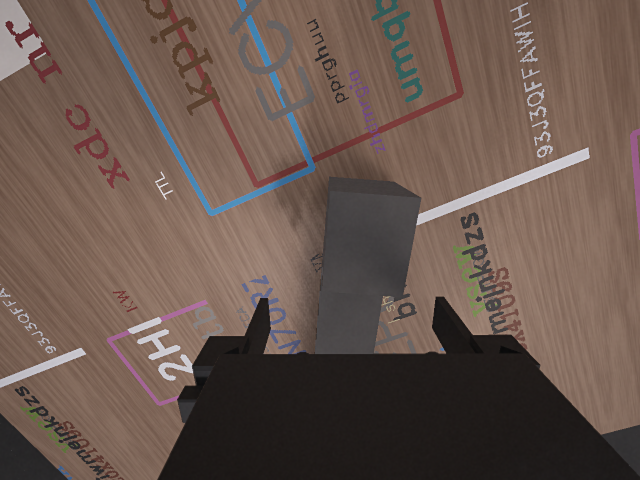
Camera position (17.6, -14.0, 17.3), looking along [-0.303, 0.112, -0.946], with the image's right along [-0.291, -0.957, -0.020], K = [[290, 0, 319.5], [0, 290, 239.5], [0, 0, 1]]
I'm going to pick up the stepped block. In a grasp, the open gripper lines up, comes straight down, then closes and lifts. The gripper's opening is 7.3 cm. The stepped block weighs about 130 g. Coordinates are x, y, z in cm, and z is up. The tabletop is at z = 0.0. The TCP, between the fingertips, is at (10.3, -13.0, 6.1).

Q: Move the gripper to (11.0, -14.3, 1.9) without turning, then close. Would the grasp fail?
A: No.

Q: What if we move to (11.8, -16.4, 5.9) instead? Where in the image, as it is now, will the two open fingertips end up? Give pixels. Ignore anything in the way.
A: (332, 262) and (505, 260)

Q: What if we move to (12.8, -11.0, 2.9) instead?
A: (230, 249) and (366, 247)

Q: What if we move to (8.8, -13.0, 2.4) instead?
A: (289, 299) and (415, 298)

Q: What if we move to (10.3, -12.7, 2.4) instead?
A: (276, 278) and (404, 276)
